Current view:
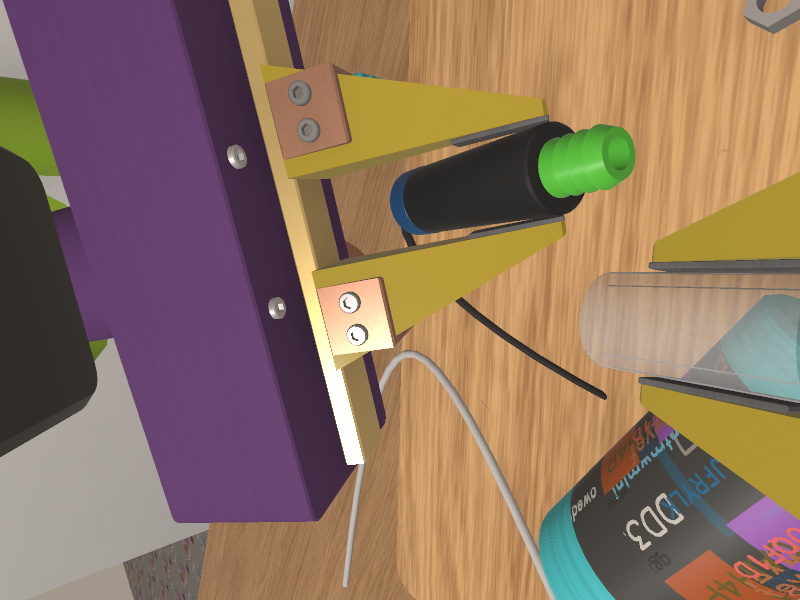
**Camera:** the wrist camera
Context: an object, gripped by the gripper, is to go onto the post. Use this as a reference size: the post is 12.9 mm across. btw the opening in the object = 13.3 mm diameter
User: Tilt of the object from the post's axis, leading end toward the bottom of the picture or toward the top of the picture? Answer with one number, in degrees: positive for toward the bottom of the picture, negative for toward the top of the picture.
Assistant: 0
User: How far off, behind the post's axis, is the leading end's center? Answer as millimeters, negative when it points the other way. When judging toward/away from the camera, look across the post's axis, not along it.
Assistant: -5.4
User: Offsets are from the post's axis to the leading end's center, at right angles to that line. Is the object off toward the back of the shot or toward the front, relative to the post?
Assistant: Toward the front
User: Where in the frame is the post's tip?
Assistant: [619, 153]
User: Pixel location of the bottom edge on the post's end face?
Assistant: [620, 180]
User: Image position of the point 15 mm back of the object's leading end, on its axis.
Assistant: [689, 326]
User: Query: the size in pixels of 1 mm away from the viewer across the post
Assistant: 3.3
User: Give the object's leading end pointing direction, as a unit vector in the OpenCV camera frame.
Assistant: [-0.52, -0.05, 0.85]
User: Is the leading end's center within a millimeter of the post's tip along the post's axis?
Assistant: yes
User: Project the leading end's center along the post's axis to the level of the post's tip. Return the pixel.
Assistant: [607, 319]
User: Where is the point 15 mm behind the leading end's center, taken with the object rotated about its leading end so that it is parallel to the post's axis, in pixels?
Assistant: [688, 326]
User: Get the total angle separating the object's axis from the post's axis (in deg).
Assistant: 1
